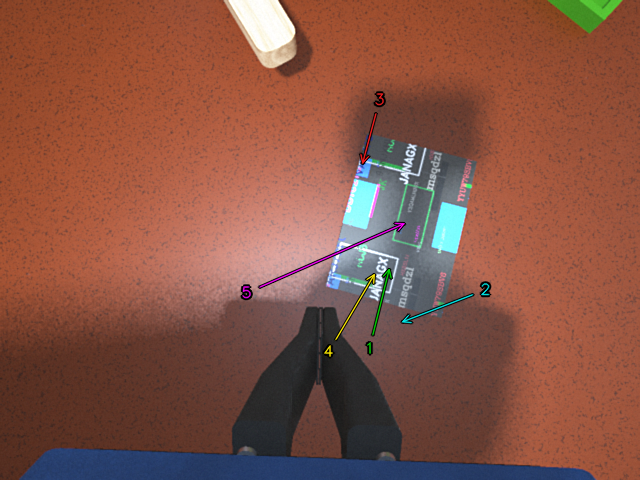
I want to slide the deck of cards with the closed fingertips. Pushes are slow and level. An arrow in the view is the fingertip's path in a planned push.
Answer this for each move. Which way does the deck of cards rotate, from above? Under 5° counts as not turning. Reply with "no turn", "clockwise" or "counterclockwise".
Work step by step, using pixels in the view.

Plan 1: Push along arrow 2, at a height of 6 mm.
Center of mass: (399, 225)
Path: (472, 294) to (402, 321)
Looking along the push, its line passes 55 mm left of the center of mass.
Pushing on the left turns it clockwise.
Answer: clockwise
